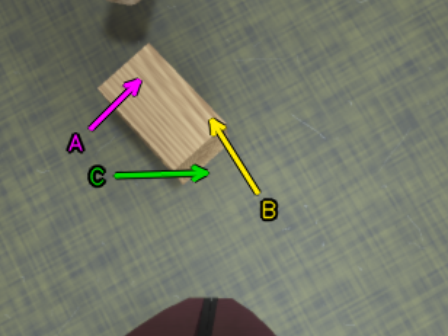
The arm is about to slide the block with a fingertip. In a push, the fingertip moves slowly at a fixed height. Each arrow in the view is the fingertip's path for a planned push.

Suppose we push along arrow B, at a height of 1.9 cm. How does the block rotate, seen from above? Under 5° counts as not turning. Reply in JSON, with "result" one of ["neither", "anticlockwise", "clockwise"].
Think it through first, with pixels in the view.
The push goes from (257, 192) to (212, 121).
In the view, it goes mostly up.
The center of mass is at (166, 117).
The push's line passes right of the center of mass.
Pushing up, right of the center of mass, turns it counterclockwise.
Answer: {"result": "anticlockwise"}
